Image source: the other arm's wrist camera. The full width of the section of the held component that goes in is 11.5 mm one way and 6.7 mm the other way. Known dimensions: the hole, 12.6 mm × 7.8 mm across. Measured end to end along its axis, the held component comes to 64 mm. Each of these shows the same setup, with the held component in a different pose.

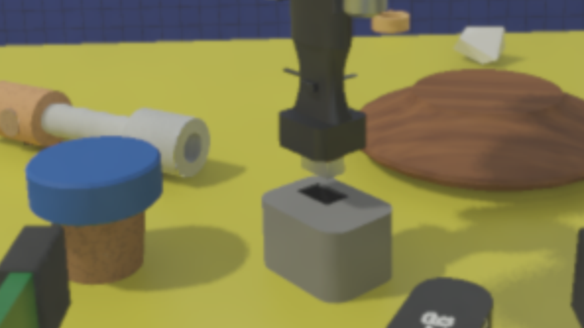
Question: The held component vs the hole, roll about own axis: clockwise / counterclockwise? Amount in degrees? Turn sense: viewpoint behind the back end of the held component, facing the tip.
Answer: 0 degrees
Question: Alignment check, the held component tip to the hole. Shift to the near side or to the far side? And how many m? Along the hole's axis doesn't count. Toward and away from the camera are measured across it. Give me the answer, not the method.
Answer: 0.0001 m to the far side
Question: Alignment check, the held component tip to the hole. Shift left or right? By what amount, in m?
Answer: 0.0001 m left
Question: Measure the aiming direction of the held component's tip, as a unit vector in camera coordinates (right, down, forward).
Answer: [0.01, 0.97, 0.25]
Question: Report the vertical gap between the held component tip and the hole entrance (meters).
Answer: 0.0070

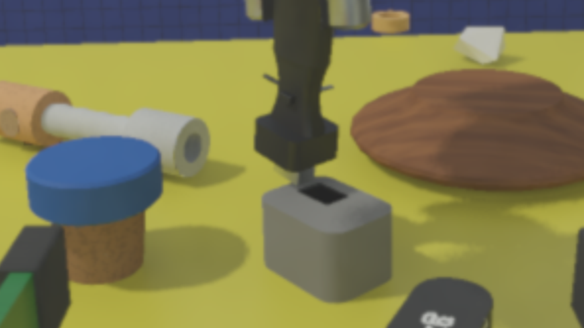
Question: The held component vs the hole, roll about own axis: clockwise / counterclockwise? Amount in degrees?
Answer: 0 degrees
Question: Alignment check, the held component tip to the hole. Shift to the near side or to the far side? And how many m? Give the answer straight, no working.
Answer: 0.0099 m to the near side
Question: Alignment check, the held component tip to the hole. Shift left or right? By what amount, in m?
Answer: 0.0083 m right
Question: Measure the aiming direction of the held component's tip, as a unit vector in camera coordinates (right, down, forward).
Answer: [-0.06, 0.94, 0.34]
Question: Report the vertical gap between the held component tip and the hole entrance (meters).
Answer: 0.0015

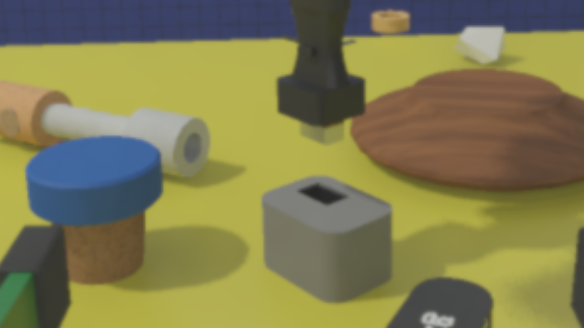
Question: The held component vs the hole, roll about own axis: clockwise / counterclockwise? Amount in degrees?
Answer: 0 degrees
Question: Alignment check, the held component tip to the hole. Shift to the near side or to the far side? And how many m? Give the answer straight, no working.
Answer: 0.0000 m
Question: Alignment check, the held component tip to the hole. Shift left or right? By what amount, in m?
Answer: 0.0000 m
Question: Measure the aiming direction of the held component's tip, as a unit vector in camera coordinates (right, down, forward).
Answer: [0.02, 0.97, 0.25]
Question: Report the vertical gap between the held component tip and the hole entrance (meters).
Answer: 0.0171

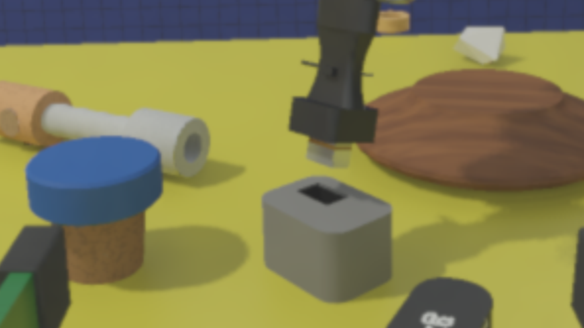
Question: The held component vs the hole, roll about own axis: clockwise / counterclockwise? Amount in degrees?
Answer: 0 degrees
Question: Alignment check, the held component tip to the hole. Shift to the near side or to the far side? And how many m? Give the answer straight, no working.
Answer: 0.0006 m to the far side
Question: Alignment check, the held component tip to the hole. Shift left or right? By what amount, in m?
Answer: 0.0014 m left
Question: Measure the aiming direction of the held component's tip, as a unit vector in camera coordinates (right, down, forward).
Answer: [-0.14, 0.99, 0.05]
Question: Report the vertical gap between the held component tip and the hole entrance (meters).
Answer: 0.0096

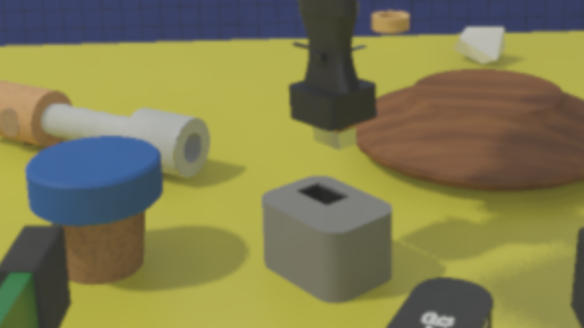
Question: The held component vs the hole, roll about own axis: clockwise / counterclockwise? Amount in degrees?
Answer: 2 degrees clockwise
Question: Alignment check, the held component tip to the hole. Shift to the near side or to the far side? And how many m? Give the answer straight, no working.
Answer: 0.0027 m to the near side
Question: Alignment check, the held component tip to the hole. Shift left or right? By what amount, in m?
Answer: 0.0037 m left
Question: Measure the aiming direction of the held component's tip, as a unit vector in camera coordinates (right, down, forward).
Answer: [0.05, 0.97, 0.23]
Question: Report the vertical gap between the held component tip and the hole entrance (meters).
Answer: 0.0146

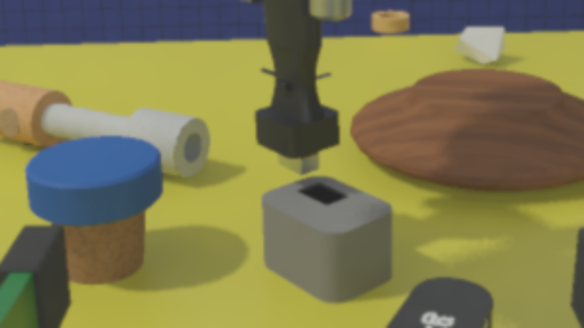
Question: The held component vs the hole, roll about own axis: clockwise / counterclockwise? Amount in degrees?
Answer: 2 degrees clockwise
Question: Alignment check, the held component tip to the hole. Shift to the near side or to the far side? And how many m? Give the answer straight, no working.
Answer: 0.0091 m to the near side
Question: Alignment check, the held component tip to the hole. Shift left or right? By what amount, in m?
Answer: 0.0067 m right
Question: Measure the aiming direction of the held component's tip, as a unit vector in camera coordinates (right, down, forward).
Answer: [0.04, 0.97, 0.26]
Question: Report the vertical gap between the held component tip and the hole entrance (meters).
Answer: 0.0046

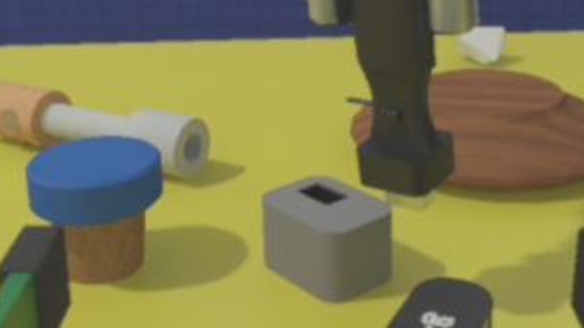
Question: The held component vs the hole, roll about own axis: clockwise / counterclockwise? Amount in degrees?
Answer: 12 degrees counterclockwise
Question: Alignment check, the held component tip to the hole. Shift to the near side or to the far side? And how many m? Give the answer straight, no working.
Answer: 0.0225 m to the far side
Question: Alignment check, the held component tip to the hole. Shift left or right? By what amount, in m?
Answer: 0.0239 m left
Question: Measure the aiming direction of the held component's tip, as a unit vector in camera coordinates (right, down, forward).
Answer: [0.13, 0.95, 0.30]
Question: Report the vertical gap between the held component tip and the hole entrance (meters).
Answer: 0.0079

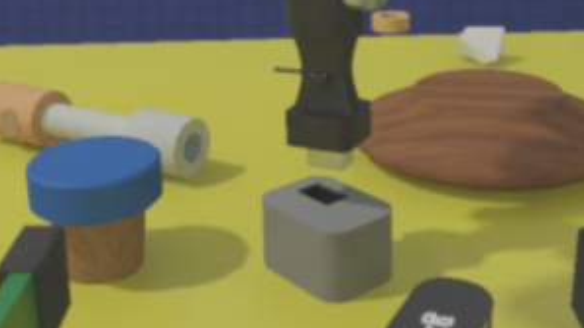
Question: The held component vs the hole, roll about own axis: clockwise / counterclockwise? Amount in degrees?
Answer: 24 degrees counterclockwise
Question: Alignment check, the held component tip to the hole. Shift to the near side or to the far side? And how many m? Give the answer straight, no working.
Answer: 0.0024 m to the far side
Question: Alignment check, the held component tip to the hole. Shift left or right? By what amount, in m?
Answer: 0.0023 m left
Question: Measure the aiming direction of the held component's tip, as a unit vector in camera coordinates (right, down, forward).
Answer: [0.04, 0.97, 0.22]
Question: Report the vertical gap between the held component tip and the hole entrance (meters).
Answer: 0.0098
